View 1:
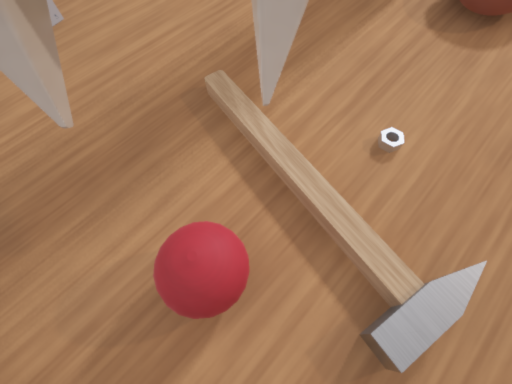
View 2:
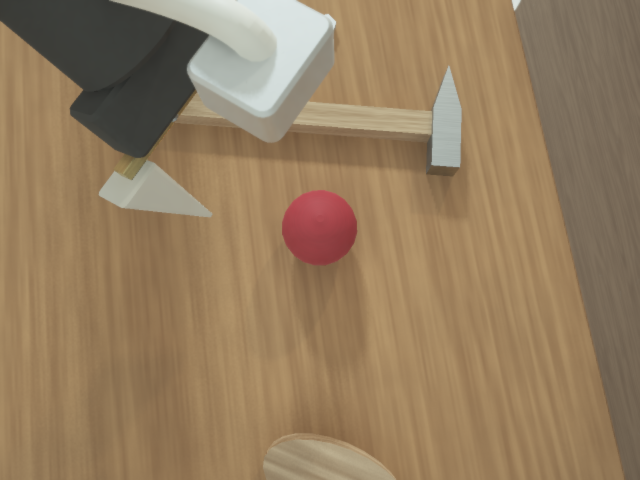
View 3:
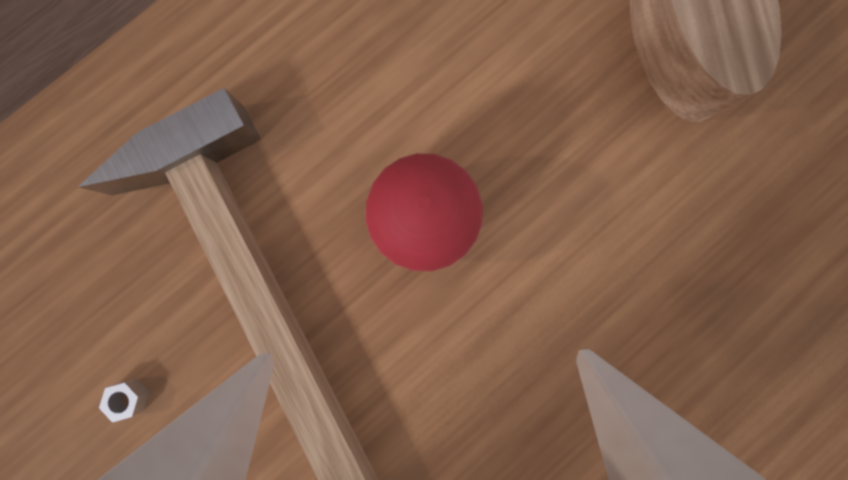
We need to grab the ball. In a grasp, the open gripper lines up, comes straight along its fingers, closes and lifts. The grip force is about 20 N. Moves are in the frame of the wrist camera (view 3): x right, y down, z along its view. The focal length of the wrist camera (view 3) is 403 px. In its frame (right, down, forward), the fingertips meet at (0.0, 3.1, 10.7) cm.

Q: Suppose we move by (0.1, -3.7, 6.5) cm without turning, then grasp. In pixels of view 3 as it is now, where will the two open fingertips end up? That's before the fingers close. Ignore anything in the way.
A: (332, 226) and (522, 223)

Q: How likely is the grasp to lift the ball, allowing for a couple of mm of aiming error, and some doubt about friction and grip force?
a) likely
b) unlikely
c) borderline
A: a
